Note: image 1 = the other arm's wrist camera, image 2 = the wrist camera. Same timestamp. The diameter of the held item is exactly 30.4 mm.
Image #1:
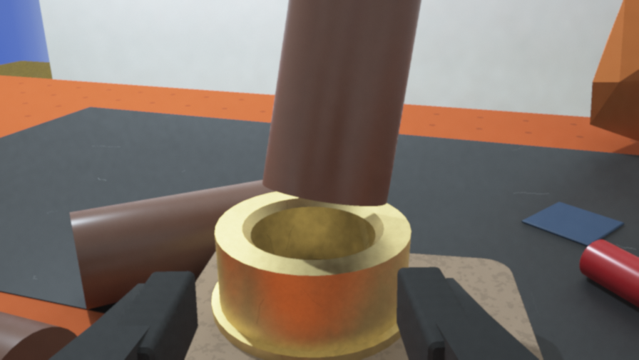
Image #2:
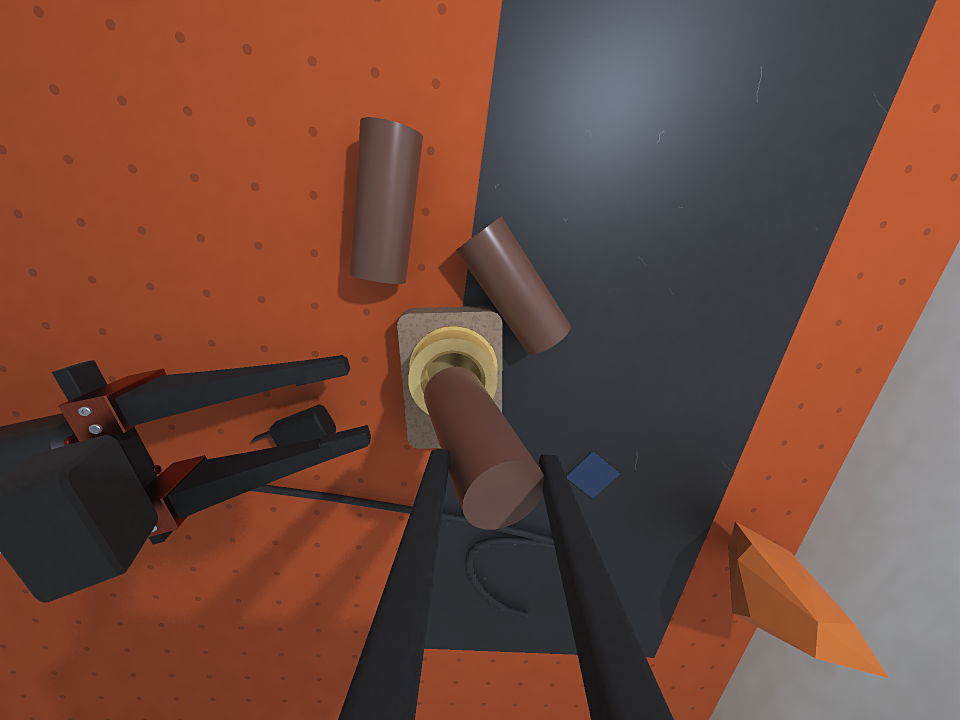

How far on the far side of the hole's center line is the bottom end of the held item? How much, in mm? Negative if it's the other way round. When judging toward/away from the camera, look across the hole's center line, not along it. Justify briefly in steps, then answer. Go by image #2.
Image #2: tip at x=452, y=393, hole at x=453, y=381
Image #1: tip at x=324, y=192, hole at x=313, y=224
Let g be the gap along the axis, d the offset away from image #2's camera, and s the offset to the right in image #2
s ≈ 0.1 mm
In image #2 it looks 6.0 mm out along the axis: 0.37 g + 0.93 d = 6.0
In image #1 it looks 7.9 mm out along the axis: 0.9 g - 0.1 d + 0.43 s = 7.9
Solving: g = 9.0 mm, d = 2.9 mm
=> +2.9
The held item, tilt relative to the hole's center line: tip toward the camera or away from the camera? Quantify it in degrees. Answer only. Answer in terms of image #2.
6° toward
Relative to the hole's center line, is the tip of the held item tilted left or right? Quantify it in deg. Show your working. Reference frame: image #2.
Tip at x=452, y=393
50 mm back along its center line: x=483, y=453
If it were straight, that would be at x=450, y=445
The difference has a component of 33.7 px right
At about 2.54 px/mm, that's 33.7 / 2.54 = 13.3 mm
Its back end leans asin(13.3 / 50) = 15° that way, so its tip points left
=> 15° left
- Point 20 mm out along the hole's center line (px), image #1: x=313, y=148
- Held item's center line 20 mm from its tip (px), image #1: x=337, y=109
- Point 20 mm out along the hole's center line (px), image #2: x=452, y=396
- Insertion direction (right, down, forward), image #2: [-0.05, -0.32, 0.95]
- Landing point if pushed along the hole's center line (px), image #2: x=453, y=386
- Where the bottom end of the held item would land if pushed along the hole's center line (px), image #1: x=324, y=225
